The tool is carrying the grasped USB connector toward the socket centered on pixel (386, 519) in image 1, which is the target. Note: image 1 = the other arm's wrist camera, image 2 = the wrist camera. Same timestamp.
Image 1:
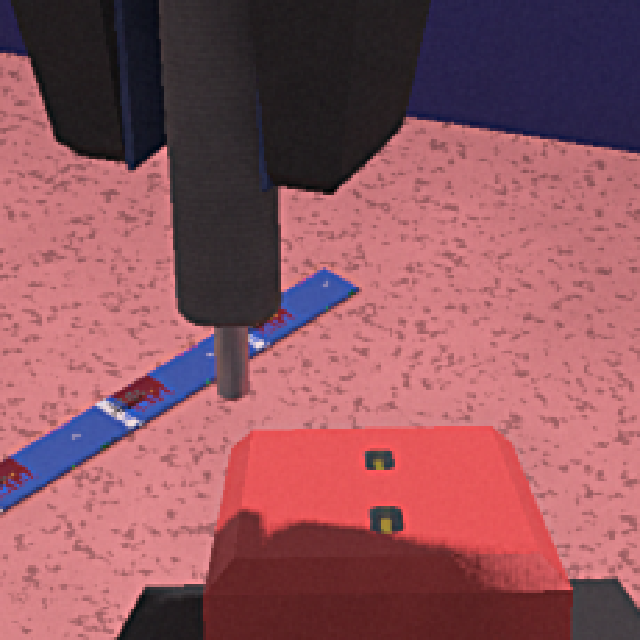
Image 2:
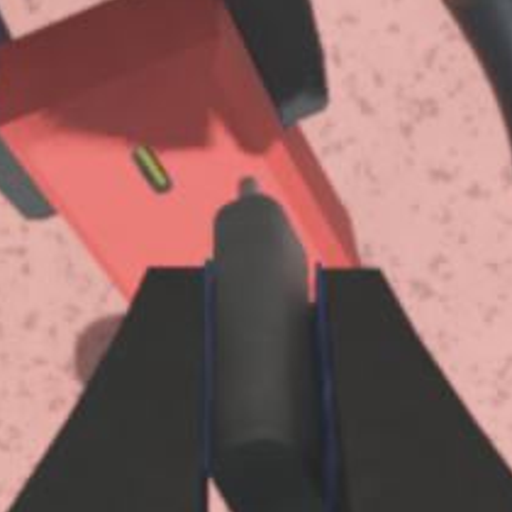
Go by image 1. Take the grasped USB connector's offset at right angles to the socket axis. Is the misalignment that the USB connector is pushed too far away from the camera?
No
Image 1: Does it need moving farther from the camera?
Yes.
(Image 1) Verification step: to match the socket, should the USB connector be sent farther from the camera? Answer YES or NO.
YES
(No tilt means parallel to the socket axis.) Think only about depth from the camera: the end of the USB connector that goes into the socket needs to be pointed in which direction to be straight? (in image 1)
Toward the camera
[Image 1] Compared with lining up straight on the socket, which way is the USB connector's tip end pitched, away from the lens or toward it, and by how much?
Away from the lens, 17°
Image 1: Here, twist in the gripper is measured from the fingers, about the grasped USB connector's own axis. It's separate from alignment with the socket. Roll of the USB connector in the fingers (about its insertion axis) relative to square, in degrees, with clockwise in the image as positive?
-25°
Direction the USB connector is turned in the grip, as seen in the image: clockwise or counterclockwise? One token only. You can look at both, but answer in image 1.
counterclockwise
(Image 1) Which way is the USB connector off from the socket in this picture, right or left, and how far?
Left, 12.0 mm
